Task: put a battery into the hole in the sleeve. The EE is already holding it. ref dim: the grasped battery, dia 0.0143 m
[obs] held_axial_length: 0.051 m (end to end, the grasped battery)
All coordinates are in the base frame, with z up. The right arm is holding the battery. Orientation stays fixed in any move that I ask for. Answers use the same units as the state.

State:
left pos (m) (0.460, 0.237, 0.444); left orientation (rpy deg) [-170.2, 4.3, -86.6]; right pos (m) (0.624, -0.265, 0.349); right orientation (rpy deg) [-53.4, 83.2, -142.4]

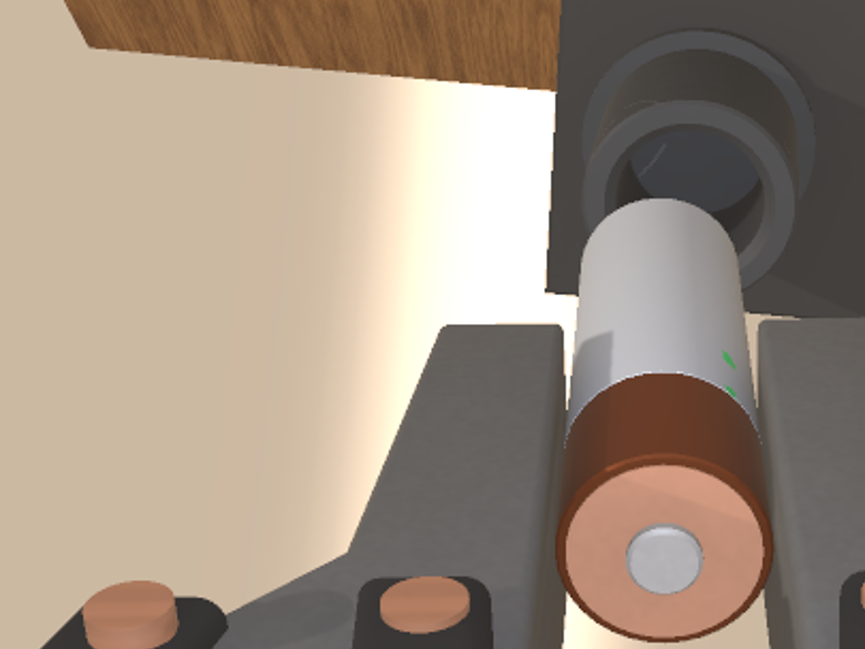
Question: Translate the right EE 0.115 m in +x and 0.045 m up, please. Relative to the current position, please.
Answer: (0.115, 0.000, 0.045)
